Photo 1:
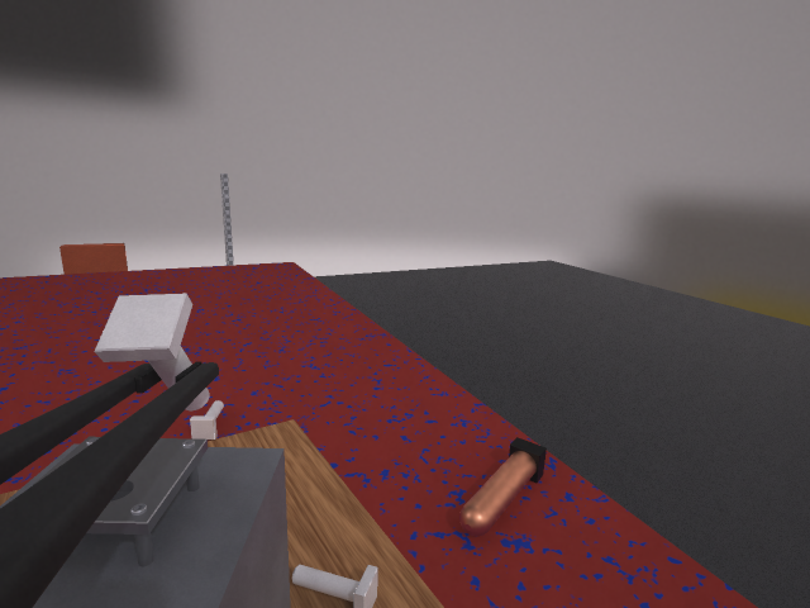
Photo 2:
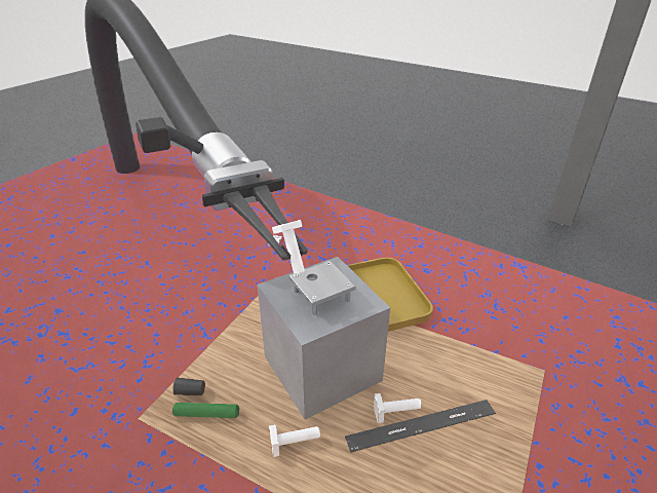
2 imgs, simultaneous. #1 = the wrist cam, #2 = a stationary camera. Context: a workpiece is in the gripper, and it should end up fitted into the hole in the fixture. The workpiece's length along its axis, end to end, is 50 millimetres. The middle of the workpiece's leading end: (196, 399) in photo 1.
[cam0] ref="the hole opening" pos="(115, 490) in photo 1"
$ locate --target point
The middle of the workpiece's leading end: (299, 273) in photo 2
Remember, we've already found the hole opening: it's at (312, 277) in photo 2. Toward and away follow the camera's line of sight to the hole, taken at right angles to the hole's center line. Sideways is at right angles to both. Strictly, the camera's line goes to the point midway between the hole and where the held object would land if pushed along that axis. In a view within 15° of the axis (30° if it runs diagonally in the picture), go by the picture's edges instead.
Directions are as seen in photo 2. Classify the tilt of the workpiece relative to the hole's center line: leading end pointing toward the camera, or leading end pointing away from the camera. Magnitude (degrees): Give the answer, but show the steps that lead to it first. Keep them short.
If it were straight, the workpiece would be seen about 52° from end-on
It's seen about 84° from end-on
Its top leans 84 - 52 = 32° away from the camera, so its leading end points toward the camera
=> toward, 32 degrees
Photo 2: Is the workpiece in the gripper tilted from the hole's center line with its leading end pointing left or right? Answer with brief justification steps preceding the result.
Leading end at (299, 273)
30 mm back along its center line: (291, 243)
If it were straight, that would be at (298, 248)
The difference has a component of 7.3 px left
At about 1.05 px/mm, that's 7.3 / 1.05 = 7.0 mm
Its top leans asin(7.0 / 30) = 13° that way, so its leading end points right
=> right
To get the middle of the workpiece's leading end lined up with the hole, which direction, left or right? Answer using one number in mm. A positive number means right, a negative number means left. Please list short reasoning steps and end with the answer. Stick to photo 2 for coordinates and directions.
Leading end at (299, 273), hole at (312, 277)
Gap along the axis ≈ 27.3 mm
Pushed straight in, it lands at (300, 294)
Its miss has a component of 12.2 px left
Scale that way ≈ 0.97 px/mm
Offset = 12.2 / 0.97 = 12.6 mm
=> 12.6
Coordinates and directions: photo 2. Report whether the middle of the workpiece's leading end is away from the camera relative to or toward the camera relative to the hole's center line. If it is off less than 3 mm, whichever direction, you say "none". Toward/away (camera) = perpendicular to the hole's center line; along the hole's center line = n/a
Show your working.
Photo 2: leading end at (299, 273), hole at (312, 277)
Photo 1: leading end at (196, 399), hole at (115, 490)
Let g be the gap along the axis, d the offset away from photo 2's camera, and s the offset to the right in photo 2
s ≈ -12.5 mm
In photo 2 it looks 4.1 mm out along the axis: 0.78 g + 0.62 d + 0.01 s = 4.1
In photo 1 it looks 24.3 mm out along the axis: 0.84 g - 0.26 d + 0.47 s = 24.3
Solving: g = 27.4 mm, d = -27.6 mm
=> toward
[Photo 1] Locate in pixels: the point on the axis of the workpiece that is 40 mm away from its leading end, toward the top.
(154, 338)
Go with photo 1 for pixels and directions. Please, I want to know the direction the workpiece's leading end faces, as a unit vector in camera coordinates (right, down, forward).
[0.00, 0.64, 0.77]
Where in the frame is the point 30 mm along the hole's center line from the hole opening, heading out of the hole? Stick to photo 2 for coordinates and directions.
(311, 254)
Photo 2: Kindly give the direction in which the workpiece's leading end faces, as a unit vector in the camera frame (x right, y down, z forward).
[0.26, 0.96, 0.06]
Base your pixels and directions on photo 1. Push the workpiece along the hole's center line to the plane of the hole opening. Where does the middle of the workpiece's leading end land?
(201, 461)
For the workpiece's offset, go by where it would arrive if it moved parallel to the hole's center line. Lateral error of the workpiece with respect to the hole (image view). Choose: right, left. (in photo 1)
Right
